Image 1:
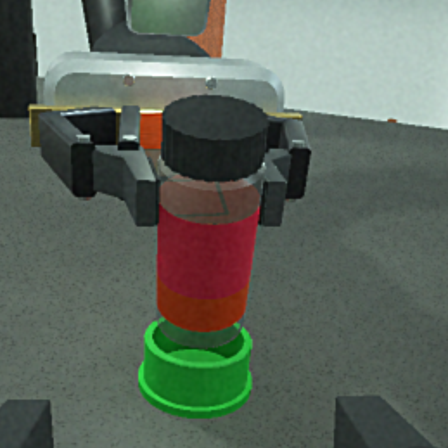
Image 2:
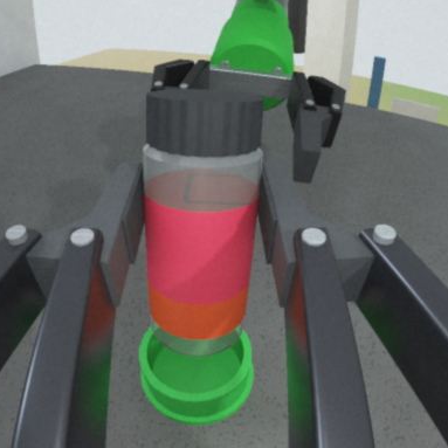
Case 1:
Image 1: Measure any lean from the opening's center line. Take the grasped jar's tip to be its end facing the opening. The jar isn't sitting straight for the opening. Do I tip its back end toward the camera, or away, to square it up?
Away

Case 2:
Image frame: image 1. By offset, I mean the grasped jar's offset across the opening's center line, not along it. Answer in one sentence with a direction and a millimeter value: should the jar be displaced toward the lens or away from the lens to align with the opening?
It should be displaced 4.6 mm away from the lens.

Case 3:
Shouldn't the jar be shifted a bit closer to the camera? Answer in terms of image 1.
No

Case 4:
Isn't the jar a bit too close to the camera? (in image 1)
Yes
